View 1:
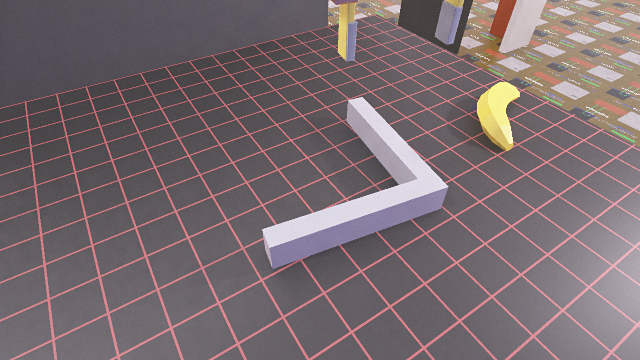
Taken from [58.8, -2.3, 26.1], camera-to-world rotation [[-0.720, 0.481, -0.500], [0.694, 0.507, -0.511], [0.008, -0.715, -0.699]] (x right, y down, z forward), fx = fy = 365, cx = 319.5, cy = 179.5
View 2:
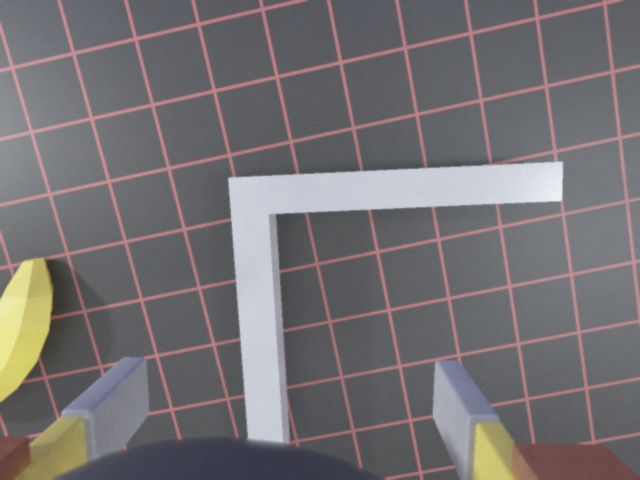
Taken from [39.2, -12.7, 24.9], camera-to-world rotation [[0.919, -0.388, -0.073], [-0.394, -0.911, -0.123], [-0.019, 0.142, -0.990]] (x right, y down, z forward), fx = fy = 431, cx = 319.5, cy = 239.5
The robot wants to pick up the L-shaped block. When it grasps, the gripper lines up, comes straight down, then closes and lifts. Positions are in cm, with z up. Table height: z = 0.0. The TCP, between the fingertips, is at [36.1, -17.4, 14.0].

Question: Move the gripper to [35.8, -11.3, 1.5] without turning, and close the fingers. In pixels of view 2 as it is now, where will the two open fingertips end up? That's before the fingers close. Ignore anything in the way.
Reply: [189, 179] and [331, 180]

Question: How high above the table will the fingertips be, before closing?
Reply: 1.5 cm

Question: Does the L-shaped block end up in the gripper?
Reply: No
